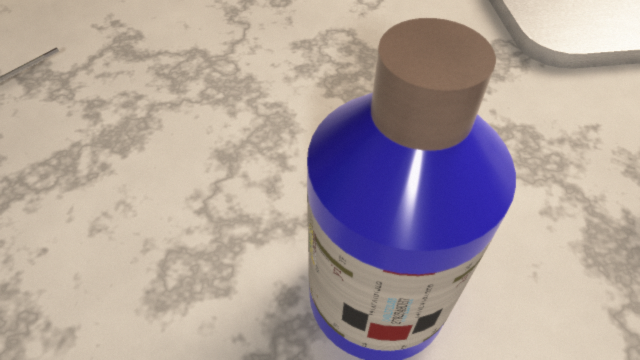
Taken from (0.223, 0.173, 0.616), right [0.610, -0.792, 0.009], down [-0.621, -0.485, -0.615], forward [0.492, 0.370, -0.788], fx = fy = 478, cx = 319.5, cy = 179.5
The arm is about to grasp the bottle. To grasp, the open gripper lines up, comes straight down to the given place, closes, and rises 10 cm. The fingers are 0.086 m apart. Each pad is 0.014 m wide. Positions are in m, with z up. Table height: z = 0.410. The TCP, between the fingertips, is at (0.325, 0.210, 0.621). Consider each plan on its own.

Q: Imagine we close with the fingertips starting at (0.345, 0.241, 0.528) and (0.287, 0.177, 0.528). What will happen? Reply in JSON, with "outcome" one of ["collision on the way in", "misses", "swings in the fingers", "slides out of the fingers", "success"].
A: {"outcome": "success"}

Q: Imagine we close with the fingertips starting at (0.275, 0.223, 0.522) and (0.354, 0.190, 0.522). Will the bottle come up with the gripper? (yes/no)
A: yes

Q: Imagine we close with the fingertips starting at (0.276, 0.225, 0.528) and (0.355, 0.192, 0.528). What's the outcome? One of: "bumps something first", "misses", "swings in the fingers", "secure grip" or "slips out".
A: secure grip

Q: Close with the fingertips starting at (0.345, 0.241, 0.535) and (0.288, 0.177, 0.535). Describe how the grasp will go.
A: It's held firmly, and lifts cleanly.

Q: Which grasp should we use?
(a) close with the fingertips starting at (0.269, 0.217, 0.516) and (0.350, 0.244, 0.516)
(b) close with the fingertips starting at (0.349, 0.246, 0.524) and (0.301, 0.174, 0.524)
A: (b)

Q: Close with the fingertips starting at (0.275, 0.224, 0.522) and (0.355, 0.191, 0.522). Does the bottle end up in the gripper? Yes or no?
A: Yes
